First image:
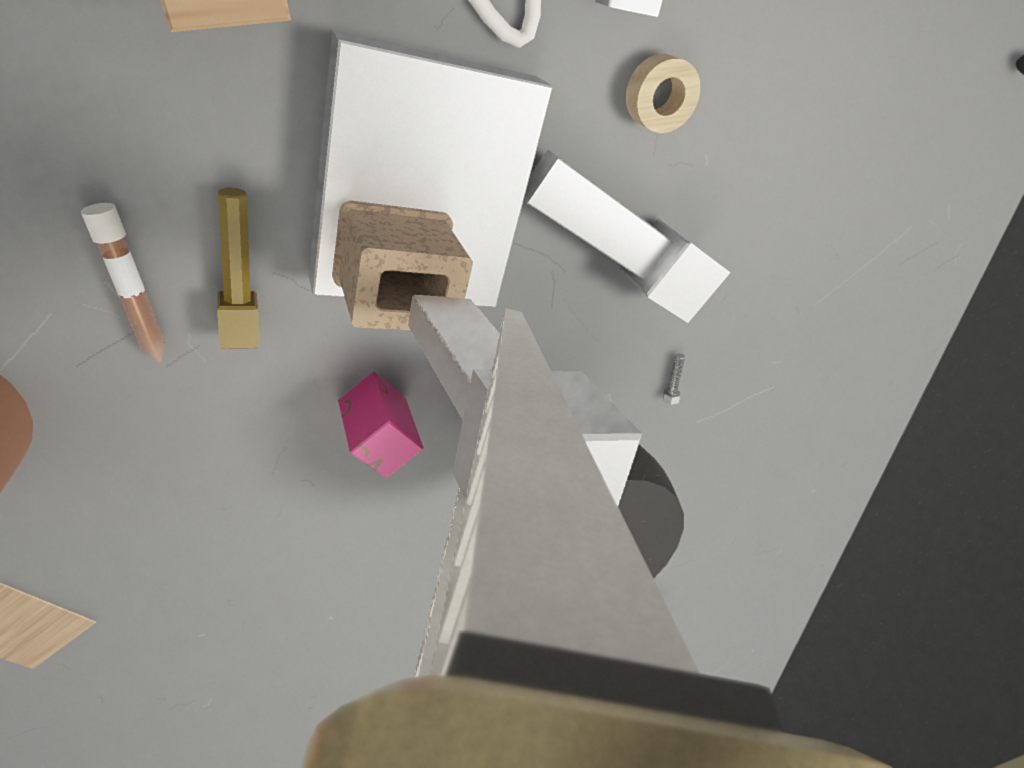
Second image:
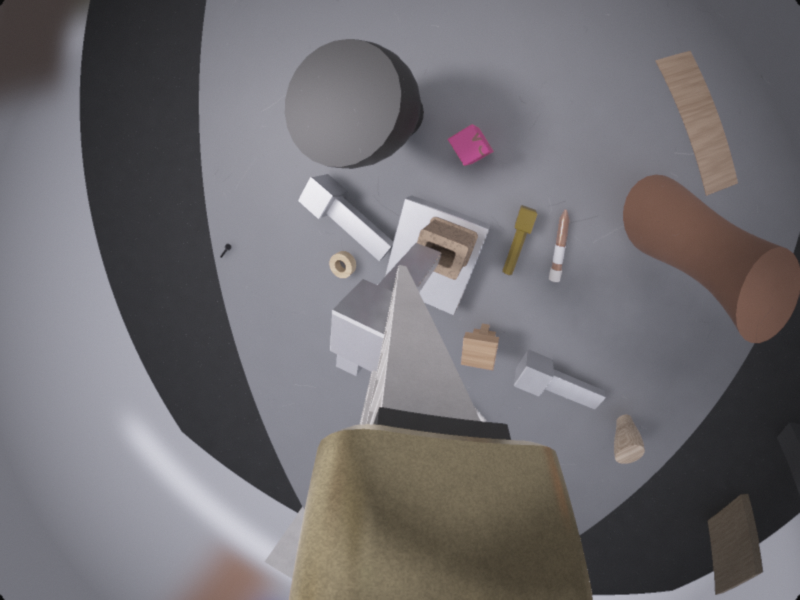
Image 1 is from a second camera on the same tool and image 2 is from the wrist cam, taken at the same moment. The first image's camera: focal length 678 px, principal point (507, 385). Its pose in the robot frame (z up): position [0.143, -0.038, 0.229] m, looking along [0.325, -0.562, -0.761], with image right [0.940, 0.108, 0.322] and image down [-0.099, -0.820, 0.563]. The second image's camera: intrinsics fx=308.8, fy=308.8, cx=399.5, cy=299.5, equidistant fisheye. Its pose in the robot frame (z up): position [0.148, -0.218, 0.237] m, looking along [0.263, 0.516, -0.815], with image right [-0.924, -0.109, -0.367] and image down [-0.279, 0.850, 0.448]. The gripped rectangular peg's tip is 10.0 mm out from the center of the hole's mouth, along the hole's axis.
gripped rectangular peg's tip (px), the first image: (440, 313)
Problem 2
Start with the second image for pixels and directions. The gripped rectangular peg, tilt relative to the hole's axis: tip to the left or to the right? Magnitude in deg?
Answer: 1.7° right
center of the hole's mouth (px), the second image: (438, 255)
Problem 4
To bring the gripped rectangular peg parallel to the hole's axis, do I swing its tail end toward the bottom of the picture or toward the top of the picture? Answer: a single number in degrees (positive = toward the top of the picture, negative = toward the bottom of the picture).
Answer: 6.3
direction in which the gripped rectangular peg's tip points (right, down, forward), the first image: [-0.35, -0.47, 0.81]
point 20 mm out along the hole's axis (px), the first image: (427, 323)
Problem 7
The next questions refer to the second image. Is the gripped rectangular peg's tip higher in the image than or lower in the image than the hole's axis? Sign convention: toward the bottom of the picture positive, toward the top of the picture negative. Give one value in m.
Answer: -0.003
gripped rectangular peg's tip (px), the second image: (426, 254)
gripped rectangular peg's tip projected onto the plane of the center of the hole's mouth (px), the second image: (430, 249)
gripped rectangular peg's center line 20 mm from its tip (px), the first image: (458, 339)
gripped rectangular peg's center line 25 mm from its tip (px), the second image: (412, 271)
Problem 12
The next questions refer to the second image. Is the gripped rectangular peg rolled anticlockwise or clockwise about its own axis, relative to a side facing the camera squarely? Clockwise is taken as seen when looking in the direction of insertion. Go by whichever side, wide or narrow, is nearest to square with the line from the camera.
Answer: anticlockwise
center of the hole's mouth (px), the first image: (412, 292)
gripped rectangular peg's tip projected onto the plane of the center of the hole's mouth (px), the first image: (432, 298)
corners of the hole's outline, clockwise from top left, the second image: (427, 240), (456, 252), (450, 269), (421, 257)
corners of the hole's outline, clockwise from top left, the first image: (381, 270), (449, 276), (441, 313), (375, 309)
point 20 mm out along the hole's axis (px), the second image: (430, 265)
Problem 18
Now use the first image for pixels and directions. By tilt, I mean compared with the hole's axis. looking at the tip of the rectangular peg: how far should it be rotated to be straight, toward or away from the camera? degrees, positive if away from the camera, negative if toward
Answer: -5.4°
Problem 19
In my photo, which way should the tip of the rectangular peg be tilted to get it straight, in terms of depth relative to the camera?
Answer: Toward the camera
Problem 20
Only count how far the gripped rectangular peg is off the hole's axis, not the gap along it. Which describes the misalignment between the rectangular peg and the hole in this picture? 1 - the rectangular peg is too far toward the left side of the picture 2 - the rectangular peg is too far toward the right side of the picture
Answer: 2
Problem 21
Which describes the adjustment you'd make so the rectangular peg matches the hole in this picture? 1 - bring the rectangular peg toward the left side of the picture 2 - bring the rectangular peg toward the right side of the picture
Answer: 1
